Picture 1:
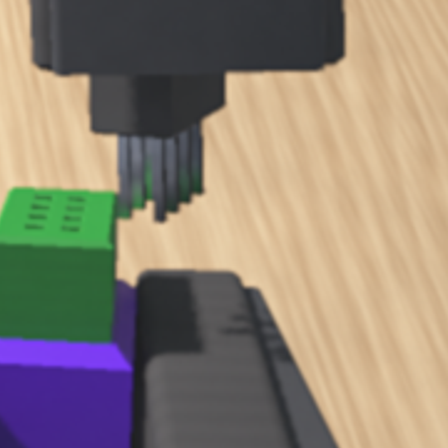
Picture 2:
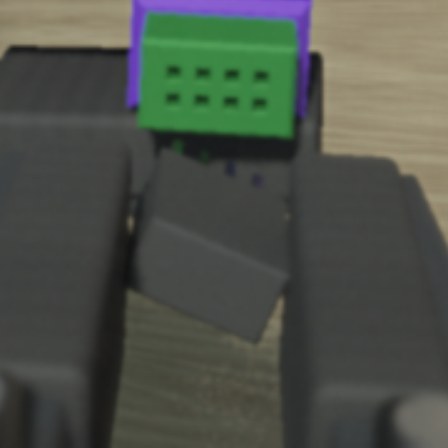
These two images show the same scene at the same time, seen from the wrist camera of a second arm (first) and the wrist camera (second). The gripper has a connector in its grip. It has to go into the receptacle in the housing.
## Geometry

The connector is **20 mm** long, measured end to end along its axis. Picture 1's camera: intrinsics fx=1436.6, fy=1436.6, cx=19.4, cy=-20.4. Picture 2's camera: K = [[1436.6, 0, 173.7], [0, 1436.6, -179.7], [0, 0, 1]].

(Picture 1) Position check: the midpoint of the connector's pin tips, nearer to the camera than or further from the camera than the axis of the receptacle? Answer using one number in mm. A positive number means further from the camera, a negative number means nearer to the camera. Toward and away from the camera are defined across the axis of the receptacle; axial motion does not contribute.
-0.4
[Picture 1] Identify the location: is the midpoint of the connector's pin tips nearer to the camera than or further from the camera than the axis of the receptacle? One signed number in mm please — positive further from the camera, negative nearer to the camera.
-0.4
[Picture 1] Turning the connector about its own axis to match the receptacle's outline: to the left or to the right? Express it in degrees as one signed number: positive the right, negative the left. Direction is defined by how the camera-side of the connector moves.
21
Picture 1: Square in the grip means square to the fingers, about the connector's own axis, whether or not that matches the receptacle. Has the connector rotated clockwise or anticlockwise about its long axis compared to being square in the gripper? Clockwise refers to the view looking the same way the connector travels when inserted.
Clockwise
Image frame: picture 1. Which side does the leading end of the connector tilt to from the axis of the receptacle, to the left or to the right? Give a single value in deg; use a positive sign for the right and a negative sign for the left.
3
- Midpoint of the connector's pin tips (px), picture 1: (163, 206)
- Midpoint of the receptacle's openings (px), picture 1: (57, 211)
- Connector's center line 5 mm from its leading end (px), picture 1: (161, 137)
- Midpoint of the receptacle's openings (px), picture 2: (216, 90)
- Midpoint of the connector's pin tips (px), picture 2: (210, 173)
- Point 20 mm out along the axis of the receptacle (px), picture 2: (210, 199)
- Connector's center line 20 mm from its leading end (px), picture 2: (205, 282)
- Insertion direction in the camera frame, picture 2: [0.05, -0.22, 0.97]
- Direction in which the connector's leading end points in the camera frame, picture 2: [0.05, -0.16, 0.99]
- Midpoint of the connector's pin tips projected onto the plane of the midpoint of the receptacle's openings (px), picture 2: (211, 169)
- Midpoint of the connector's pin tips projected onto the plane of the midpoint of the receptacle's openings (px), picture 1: (162, 217)
